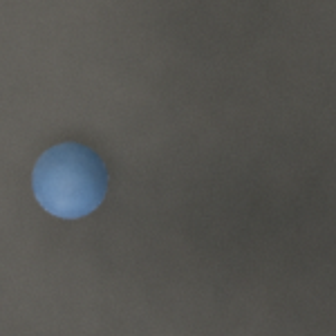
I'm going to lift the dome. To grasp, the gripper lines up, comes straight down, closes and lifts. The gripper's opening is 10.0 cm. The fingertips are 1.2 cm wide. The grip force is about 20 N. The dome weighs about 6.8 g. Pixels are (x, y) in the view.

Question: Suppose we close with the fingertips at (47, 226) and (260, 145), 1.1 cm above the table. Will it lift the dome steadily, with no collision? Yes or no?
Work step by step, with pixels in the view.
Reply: Way in: clear.
The fingers overlap it by 0.4 cm from their tips.
They only catch its edge, so the first finger pushes it aside.
Answer: No
